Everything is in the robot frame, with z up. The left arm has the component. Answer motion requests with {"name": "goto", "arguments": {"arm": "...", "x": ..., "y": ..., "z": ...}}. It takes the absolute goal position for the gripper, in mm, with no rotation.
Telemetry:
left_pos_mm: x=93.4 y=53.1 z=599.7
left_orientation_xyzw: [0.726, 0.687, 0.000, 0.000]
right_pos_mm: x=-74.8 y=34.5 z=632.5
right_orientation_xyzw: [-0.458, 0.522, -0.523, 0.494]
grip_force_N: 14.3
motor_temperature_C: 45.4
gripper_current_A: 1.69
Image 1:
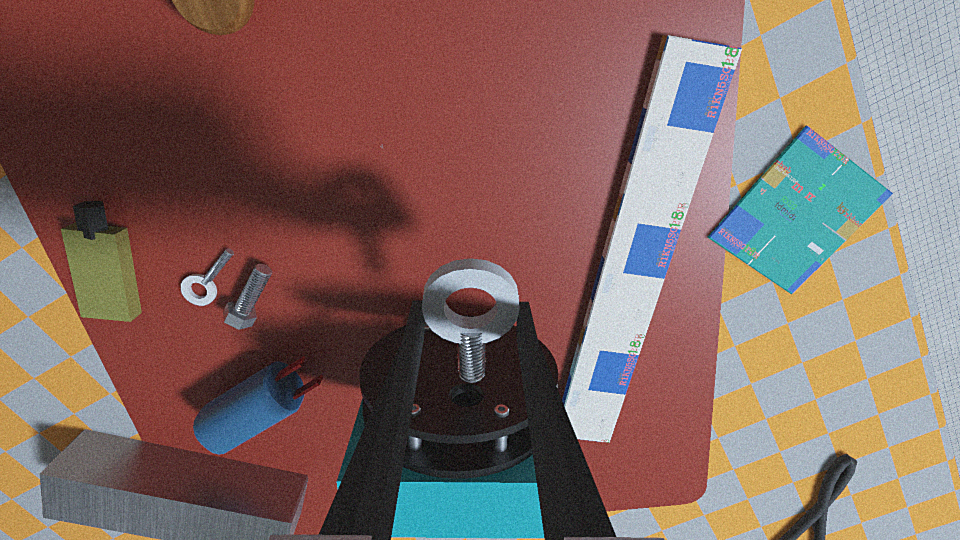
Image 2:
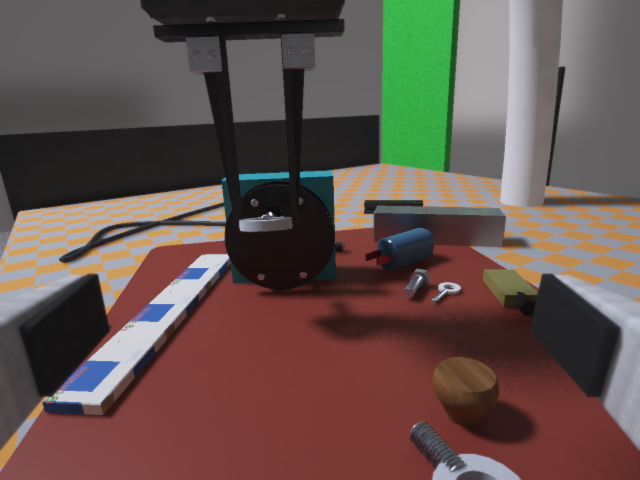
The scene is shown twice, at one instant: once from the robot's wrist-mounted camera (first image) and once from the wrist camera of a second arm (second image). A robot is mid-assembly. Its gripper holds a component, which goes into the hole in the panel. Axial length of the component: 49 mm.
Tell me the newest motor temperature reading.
45.4 C

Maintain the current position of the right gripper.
{"name": "goto", "arguments": {"arm": "right", "x": -74.8, "y": 34.5, "z": 632.5}}
